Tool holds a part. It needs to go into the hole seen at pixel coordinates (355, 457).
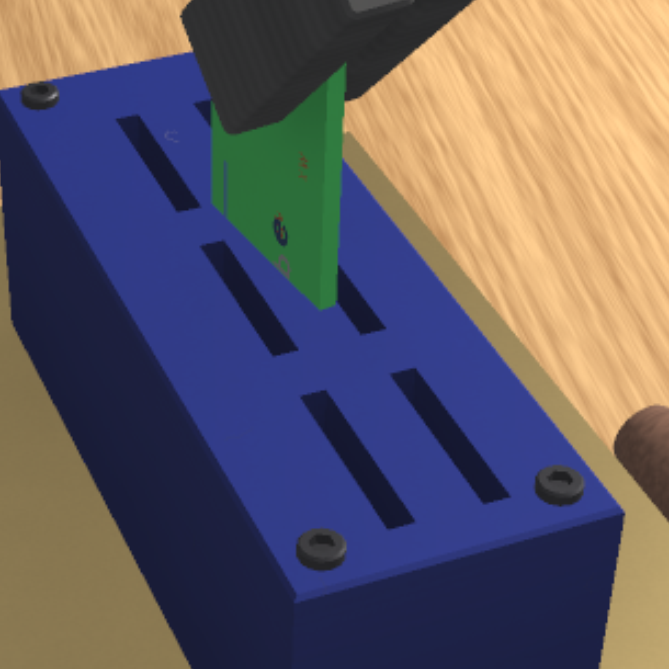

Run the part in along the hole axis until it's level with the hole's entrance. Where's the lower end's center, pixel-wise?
(269, 398)
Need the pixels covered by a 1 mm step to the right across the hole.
8.7
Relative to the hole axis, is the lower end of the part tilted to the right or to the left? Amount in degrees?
0 degrees
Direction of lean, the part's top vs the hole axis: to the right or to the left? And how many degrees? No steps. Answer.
0 degrees
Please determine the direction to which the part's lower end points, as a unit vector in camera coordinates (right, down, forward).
[0.02, 0.76, 0.65]
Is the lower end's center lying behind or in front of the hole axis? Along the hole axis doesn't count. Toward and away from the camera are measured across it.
behind
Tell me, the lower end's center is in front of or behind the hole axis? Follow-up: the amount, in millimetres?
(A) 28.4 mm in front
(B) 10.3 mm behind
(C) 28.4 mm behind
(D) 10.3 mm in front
B
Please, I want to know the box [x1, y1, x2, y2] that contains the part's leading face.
[211, 200, 335, 312]
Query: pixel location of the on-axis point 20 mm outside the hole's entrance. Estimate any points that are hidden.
(363, 317)
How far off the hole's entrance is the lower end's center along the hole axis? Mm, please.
20.9 mm
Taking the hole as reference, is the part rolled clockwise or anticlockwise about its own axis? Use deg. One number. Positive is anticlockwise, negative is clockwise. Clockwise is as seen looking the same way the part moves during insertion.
+8
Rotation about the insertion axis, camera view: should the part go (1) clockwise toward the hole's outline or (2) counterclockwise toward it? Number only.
1
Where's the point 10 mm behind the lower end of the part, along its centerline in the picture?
(273, 179)
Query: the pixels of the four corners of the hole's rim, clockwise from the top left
(299, 396), (325, 389), (416, 522), (387, 530)
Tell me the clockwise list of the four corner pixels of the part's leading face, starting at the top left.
(211, 205), (227, 200), (335, 306), (319, 312)
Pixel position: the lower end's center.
(271, 254)
